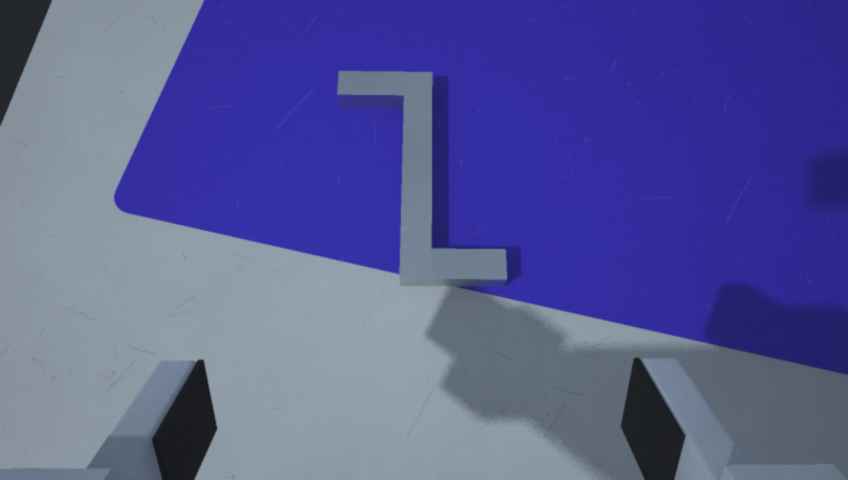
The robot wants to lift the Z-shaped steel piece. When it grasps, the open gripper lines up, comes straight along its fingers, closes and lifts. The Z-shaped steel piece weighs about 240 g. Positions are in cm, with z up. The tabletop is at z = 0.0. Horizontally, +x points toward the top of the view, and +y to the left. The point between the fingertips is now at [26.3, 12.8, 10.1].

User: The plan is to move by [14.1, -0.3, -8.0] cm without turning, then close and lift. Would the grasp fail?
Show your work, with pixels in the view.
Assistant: Open fingertips: [313, 105] and [538, 105]
Their height above the table: 2.1 cm
Way in: clear.
Between the pads: nothing. They close 0.1 cm short of it.
Answer: Yes

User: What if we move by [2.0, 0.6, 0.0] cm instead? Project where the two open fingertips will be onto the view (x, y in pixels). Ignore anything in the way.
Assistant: [200, 319] and [597, 318]

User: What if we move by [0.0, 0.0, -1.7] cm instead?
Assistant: [231, 399] and [606, 397]

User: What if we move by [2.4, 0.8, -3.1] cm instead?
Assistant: [230, 328] and [561, 326]
